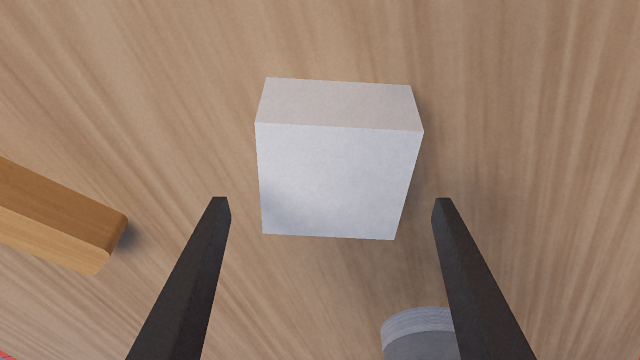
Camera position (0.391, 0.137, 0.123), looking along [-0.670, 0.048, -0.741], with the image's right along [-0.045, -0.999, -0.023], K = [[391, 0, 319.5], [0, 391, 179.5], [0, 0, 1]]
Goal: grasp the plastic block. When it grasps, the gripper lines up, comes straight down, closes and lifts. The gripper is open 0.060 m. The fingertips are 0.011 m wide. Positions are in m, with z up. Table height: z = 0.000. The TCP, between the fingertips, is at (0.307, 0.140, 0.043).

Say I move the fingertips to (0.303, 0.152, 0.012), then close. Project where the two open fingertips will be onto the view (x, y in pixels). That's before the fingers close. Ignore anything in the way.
(214, 153) and (380, 153)

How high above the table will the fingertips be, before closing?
0.012 m

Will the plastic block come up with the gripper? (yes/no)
no
